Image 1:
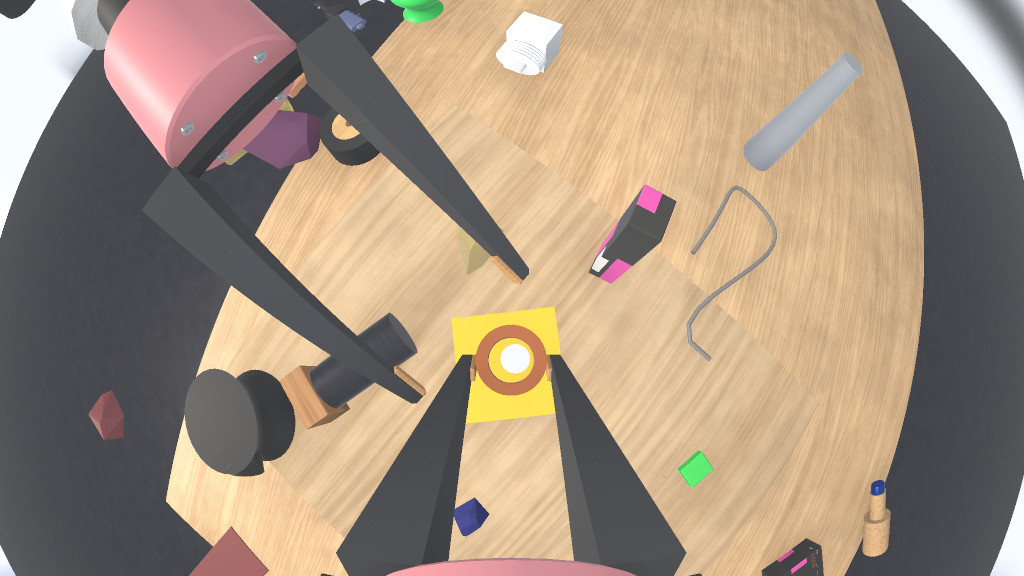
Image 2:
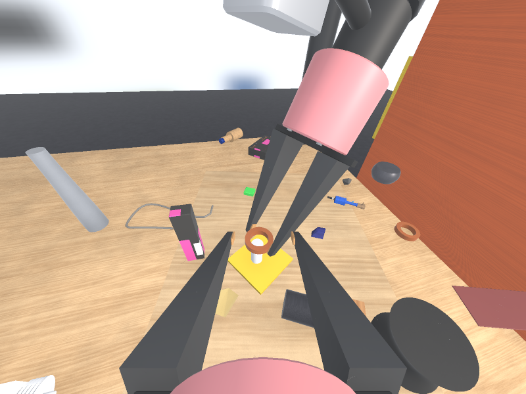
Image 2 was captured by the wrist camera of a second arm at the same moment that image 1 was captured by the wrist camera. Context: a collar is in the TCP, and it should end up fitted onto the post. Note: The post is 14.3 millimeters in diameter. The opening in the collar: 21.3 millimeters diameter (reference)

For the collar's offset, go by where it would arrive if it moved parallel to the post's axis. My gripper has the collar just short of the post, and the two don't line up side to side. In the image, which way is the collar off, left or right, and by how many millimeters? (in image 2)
Right, 1.9 mm
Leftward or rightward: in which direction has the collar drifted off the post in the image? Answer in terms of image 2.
Rightward
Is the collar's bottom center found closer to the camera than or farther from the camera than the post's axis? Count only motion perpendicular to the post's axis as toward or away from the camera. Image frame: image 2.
closer
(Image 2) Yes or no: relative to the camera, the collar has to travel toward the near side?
No
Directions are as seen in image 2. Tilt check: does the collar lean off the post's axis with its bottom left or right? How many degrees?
right, 0.2°
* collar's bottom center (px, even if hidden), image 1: (511, 360)
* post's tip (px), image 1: (515, 358)
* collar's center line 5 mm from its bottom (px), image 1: (511, 360)
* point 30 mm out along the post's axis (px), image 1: (515, 358)
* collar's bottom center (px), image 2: (258, 242)
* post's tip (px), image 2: (257, 243)
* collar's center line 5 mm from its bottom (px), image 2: (259, 239)
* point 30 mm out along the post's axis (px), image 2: (258, 227)
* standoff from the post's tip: 4.9 mm
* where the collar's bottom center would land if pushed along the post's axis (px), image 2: (258, 244)
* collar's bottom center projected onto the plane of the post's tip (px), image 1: (511, 360)
